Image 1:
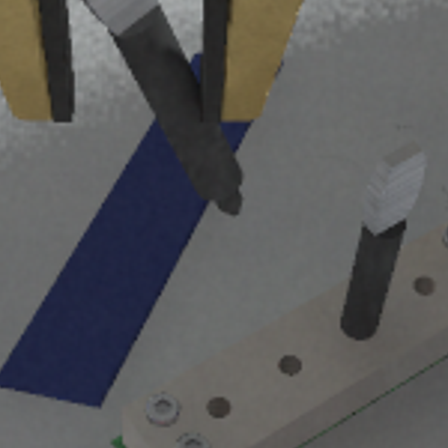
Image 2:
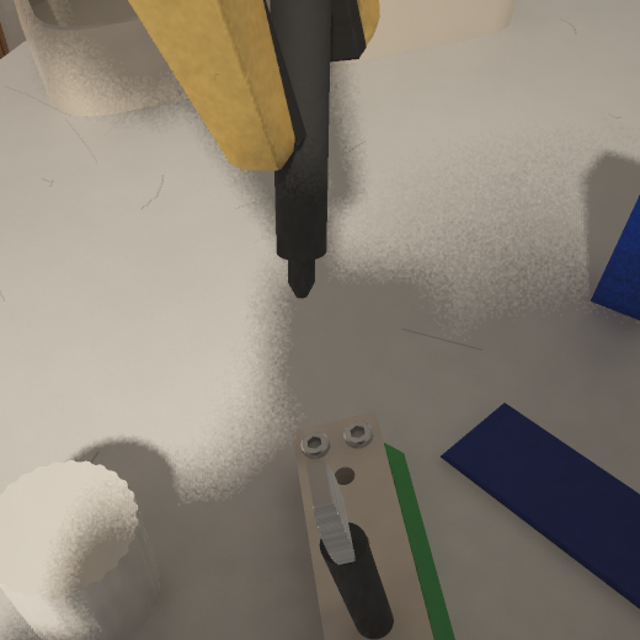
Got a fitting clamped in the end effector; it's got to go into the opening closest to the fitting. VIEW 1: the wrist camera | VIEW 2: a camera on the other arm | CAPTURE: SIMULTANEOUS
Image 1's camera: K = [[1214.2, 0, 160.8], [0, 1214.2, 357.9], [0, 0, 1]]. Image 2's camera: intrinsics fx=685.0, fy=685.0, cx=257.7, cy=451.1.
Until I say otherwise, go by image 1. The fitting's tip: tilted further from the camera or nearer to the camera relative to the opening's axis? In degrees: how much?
Nearer, 1.3 degrees
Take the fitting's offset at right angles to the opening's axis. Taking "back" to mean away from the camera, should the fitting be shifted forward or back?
forward
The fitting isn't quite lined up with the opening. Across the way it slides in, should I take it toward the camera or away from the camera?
toward
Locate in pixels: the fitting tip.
x=235, y=211
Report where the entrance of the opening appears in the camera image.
x=218, y=407
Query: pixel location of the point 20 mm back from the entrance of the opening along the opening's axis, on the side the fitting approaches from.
x=224, y=344
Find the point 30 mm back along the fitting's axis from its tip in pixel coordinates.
x=151, y=50
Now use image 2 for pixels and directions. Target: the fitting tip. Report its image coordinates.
x=301, y=295
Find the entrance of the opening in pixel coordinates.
x=344, y=475
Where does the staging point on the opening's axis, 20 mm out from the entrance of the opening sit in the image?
x=323, y=414
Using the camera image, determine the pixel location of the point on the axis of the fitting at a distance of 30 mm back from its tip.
x=300, y=41
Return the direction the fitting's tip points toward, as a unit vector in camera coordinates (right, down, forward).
[0.04, 0.79, 0.61]
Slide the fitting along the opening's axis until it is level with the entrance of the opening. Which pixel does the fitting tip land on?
x=359, y=481
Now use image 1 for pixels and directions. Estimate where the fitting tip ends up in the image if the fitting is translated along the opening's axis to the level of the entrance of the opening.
x=220, y=390
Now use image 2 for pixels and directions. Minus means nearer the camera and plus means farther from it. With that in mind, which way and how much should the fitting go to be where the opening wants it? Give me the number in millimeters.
+2 mm
